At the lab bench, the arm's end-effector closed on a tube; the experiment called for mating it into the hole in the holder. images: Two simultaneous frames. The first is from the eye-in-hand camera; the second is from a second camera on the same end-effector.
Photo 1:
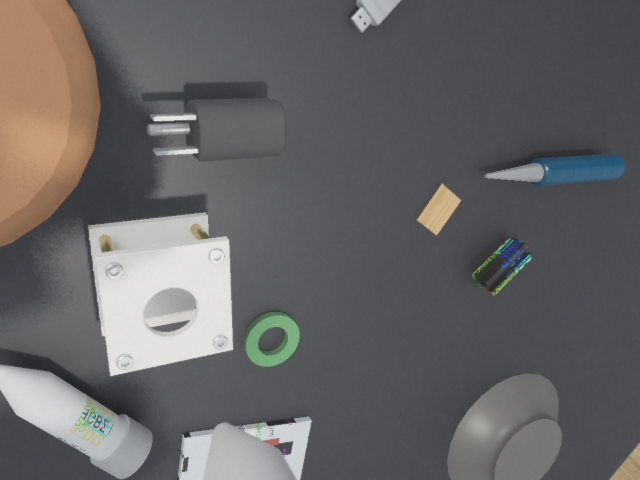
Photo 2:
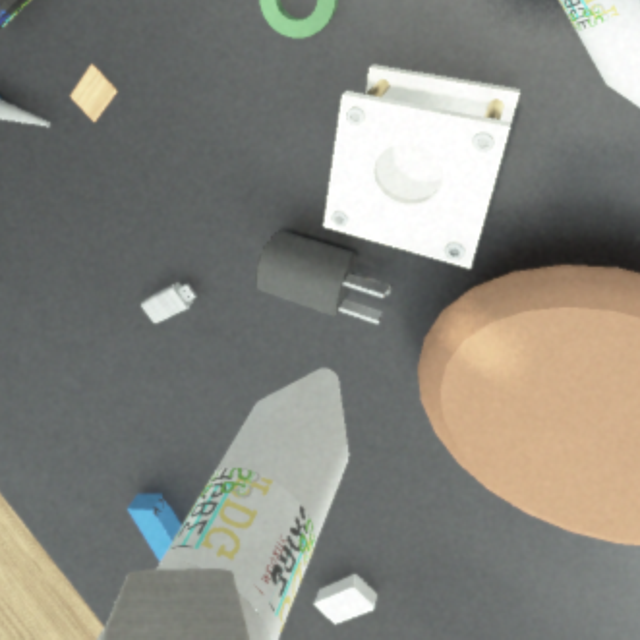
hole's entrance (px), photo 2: (406, 175)
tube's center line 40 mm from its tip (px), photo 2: (249, 533)
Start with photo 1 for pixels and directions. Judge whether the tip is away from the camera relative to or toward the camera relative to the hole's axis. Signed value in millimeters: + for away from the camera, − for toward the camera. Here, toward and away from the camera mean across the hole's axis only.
-11
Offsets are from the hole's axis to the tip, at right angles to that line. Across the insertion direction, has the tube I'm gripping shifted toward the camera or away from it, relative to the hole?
It has shifted toward the camera.
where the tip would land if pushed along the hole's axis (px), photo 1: (159, 291)
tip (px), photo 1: (222, 431)
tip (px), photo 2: (327, 377)
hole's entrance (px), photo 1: (172, 313)
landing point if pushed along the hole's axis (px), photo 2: (412, 205)
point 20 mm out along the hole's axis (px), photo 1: (183, 338)
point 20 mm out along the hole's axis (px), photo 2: (390, 202)
